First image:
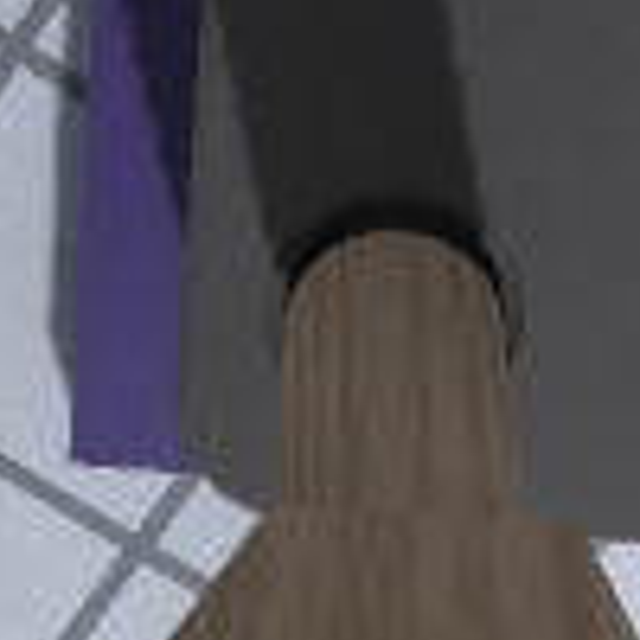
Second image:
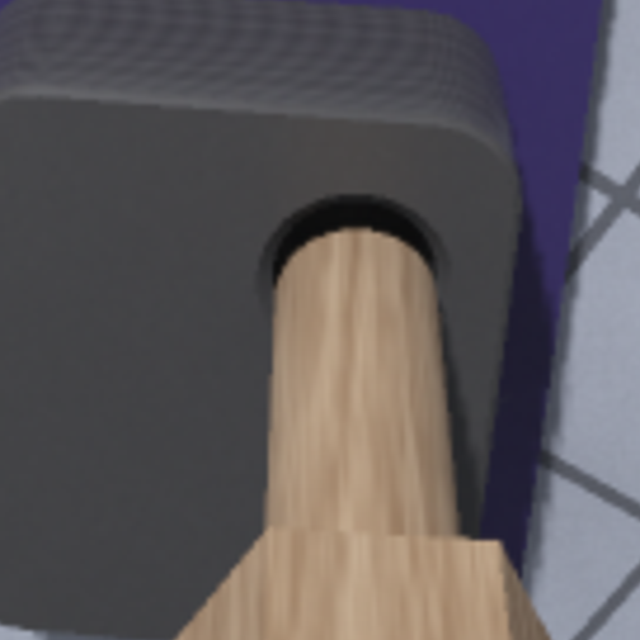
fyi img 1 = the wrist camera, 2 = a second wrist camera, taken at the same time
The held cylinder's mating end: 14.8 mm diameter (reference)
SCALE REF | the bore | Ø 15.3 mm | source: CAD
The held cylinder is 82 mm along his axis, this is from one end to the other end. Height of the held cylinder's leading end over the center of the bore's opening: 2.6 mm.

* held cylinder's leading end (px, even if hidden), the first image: x=393, y=326
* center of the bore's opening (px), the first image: x=393, y=311
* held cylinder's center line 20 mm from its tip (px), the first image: x=396, y=445
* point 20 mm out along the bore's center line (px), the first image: x=396, y=429
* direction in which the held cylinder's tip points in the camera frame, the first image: [-0.01, -0.19, 0.98]
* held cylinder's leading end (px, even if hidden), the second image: x=355, y=296
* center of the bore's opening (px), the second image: x=354, y=282
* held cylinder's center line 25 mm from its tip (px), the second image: x=359, y=442
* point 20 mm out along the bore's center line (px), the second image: x=357, y=393
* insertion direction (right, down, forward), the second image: [-0.01, -0.33, 0.94]
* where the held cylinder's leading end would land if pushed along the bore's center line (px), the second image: x=355, y=282
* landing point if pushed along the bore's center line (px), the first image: x=392, y=311

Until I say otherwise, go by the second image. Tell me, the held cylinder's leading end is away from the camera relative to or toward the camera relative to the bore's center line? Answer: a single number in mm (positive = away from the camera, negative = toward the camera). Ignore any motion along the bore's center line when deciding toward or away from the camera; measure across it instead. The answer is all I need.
0.0

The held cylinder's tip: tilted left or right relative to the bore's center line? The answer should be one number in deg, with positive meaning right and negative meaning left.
0
